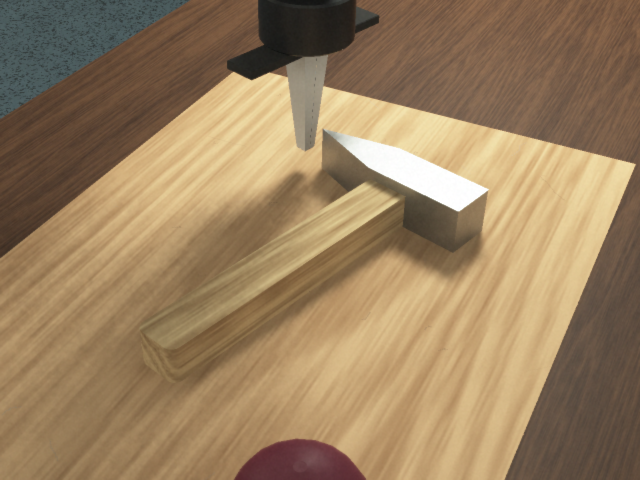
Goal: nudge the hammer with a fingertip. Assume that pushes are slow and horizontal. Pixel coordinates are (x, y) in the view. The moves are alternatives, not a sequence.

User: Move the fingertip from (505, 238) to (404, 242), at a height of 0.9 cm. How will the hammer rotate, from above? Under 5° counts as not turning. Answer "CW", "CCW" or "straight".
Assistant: CW

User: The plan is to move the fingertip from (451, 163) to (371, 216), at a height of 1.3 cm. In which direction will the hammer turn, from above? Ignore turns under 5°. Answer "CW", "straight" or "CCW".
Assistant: straight

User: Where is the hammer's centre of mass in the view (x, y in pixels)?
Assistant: (396, 197)

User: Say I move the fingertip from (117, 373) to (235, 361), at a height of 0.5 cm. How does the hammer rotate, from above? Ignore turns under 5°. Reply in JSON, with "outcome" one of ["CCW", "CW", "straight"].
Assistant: {"outcome": "CCW"}

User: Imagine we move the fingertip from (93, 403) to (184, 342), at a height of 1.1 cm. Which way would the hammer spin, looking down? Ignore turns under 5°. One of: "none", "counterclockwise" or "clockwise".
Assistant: none

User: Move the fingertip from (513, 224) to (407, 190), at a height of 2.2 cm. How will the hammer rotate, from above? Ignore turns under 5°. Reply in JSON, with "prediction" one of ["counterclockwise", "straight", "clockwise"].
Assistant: {"prediction": "straight"}

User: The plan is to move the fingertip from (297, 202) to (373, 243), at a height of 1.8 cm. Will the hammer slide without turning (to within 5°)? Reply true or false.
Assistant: false

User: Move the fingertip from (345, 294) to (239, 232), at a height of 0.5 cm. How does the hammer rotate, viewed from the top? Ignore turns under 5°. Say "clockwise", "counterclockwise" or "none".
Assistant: clockwise

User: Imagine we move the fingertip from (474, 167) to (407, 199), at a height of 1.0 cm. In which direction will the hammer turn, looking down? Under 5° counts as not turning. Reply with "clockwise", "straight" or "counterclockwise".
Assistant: straight

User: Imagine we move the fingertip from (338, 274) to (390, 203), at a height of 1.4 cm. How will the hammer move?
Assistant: It slides, and turns clockwise by about 15° (seen from above).

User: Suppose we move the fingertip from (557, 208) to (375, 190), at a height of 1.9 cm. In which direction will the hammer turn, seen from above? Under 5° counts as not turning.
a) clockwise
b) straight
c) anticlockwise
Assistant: a

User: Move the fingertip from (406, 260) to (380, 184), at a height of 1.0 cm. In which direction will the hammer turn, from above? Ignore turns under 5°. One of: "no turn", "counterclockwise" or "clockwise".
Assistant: clockwise
